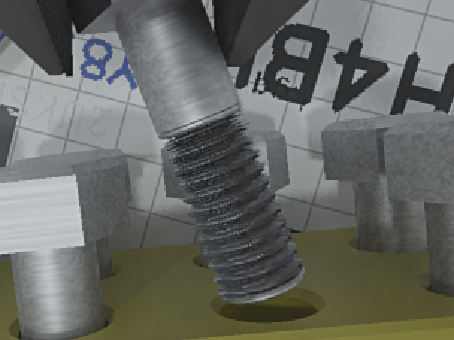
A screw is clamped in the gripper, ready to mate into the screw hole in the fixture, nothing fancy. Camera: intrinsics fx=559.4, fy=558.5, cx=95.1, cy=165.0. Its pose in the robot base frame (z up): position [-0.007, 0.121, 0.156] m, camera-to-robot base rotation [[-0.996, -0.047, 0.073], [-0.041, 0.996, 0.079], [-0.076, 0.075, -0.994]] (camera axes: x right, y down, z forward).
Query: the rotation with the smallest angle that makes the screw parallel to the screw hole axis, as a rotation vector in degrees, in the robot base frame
[0, 0, -15]
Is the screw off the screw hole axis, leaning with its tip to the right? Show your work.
Tip at (263,285)
50 mm back along its center line: (161,23)
If it were straight, that would be at (234,2)
The difference has a component of 74.6 px to the left
At about 5.88 px/mm, that's 74.6 / 5.88 = 12.7 mm
Its back end leans asin(12.7 / 50) = 15° that way, so its tip points to the right
=> Yes
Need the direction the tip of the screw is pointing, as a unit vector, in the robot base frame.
[-0.41, 0.91, 0.01]
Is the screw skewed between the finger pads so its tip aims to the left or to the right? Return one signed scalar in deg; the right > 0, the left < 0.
+20
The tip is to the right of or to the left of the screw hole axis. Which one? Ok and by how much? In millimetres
0.2 mm left
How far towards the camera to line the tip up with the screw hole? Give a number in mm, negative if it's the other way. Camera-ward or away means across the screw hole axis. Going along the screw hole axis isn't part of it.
+0.2
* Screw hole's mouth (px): (265,302)
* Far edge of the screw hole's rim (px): (264,288)
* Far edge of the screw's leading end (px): (261,272)
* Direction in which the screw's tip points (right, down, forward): [0.37, 0.93, 0.04]
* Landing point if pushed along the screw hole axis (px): (264,301)
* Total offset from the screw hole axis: 0.3 mm
